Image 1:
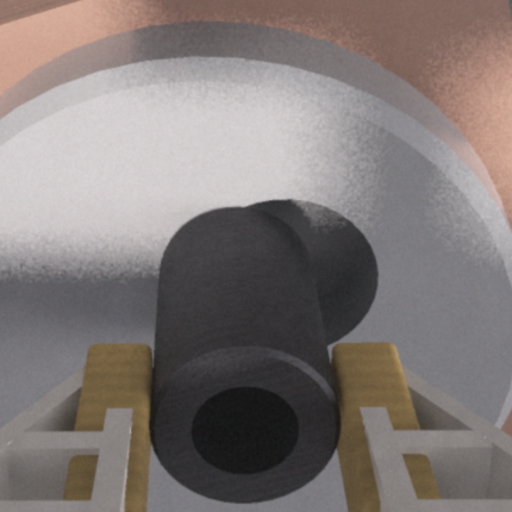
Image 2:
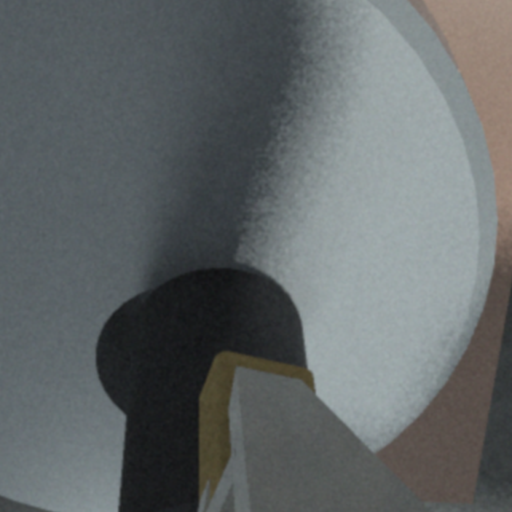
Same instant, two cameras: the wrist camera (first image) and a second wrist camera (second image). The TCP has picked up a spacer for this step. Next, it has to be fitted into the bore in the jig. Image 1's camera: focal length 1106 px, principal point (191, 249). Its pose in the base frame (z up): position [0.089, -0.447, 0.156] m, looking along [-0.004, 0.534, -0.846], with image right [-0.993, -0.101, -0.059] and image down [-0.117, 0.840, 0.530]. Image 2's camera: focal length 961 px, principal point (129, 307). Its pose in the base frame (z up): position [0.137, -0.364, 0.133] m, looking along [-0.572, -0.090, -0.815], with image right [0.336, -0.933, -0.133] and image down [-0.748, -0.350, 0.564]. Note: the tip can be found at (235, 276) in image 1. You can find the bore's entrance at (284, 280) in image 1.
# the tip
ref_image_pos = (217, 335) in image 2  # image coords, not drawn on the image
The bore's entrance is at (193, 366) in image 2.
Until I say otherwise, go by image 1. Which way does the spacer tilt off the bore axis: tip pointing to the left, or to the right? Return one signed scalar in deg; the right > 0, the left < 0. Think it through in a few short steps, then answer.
Tip at (235, 276)
20 mm back along its center line: (241, 379)
If it were straight, that would be at (230, 394)
The difference has a component of 11.9 px to the right
At about 10.81 px/mm, that's 11.9 / 10.81 = 1.1 mm
Its back end leans asin(1.1 / 20) = 3° that way, so its tip points to the left
Final answer: -3

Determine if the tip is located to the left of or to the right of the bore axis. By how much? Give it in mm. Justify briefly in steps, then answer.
Tip at (235, 276), bore at (284, 280)
Gap along the axis ≈ 1.0 mm
Pushed straight in, it lands at (235, 271)
Its miss has a component of 48.4 px to the left
Scale that way ≈ 9.18 px/mm
Offset = 48.4 / 9.18 = 5.3 mm
Final answer: Left, 5.3 mm

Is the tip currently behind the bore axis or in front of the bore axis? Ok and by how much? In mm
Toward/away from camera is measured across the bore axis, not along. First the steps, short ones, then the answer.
Image 1: tip at (235, 276), bore at (284, 280)
Image 2: tip at (217, 335), bore at (193, 366)
Let g be the gap along the axis, d the offset away from image 1's camera, and s the offset to the right in image 1
s ≈ -5.3 mm
In image 1 it looks -0.5 mm out along the axis: 0.55 g + 0.83 d + 0.03 s = -0.5
In image 2 it looks -3.3 mm out along the axis: 0.62 g - 0.13 d + 0.78 s = -3.3
Solving: g = 1.1 mm, d = -1.1 mm
Final answer: In front, 1.1 mm

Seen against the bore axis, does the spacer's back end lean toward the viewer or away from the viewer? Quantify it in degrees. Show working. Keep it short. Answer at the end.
If it were straight, the spacer would be seen about 33° from end-on
It's seen about 28° from end-on
Its back end leans 33 - 28 = 5° toward the viewer, so its tip points away from the viewer
Final answer: Toward, 5°

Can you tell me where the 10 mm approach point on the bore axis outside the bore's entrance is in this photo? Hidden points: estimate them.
(285, 334)

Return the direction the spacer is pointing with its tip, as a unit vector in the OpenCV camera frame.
[0.01, -0.45, 0.89]

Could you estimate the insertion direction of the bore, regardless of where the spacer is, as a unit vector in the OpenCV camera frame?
[0.06, -0.53, 0.85]

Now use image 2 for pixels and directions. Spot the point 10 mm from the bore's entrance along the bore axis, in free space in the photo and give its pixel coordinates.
(185, 431)

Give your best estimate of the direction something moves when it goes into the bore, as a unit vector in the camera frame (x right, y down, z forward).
[0.13, -0.56, 0.82]

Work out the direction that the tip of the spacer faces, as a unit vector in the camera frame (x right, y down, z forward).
[0.06, -0.63, 0.78]

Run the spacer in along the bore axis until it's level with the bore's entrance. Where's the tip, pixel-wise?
(218, 329)

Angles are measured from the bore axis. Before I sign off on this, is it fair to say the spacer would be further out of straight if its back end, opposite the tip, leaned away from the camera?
Yes

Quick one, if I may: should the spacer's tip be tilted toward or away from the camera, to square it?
Away
